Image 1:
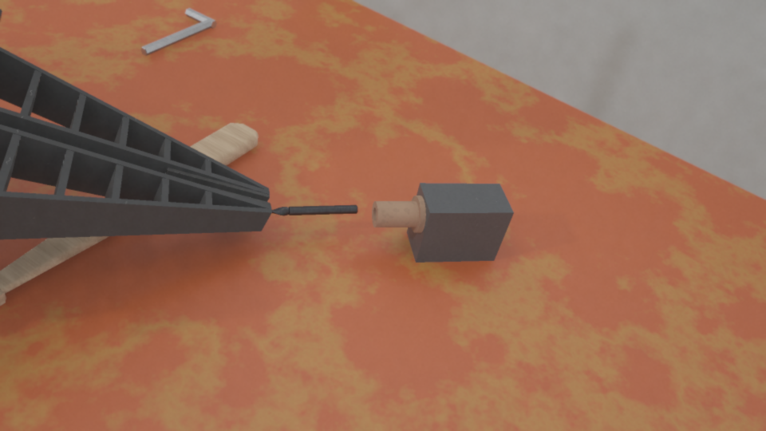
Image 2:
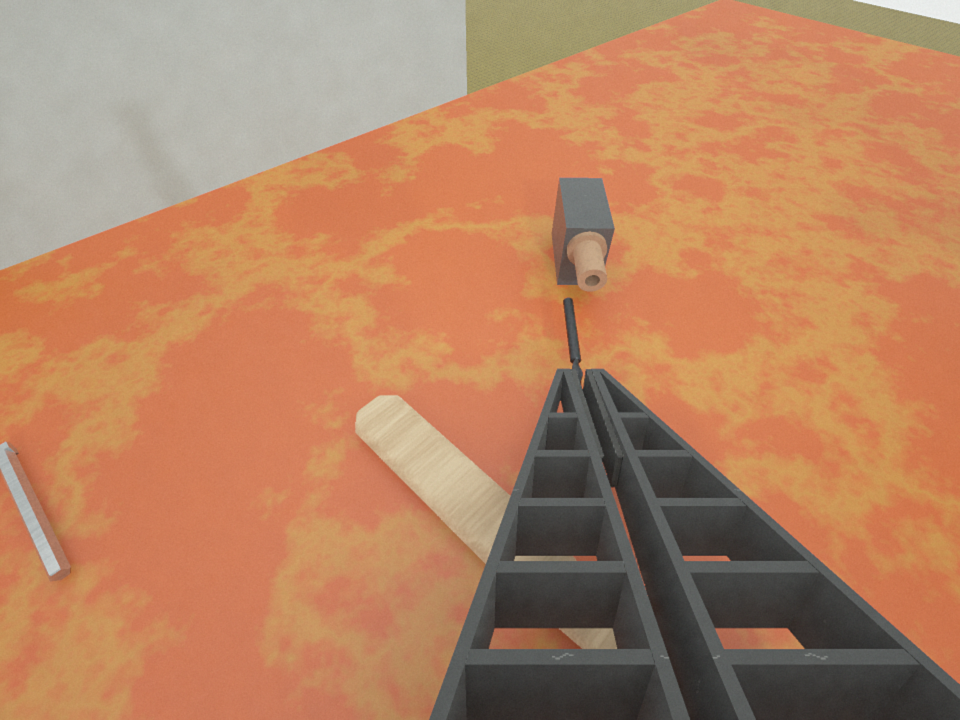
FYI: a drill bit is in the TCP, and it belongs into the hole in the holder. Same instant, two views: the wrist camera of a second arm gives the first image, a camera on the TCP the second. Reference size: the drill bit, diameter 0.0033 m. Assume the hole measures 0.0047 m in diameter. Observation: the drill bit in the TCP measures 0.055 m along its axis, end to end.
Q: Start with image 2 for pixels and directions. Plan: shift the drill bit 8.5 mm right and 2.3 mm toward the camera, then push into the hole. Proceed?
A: Yes. It's already straight, so go ahead.
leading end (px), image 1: (357, 209)
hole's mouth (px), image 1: (374, 214)
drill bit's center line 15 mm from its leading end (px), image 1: (316, 210)
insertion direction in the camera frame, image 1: [0.97, 0.00, 0.24]
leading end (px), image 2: (567, 300)
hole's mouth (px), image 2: (592, 280)
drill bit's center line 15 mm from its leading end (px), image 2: (572, 335)
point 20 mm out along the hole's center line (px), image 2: (600, 326)
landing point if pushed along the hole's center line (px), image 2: (566, 290)
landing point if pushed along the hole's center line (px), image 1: (369, 209)
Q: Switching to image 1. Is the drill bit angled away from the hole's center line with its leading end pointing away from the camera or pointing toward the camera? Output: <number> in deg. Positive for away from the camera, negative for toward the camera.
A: -1
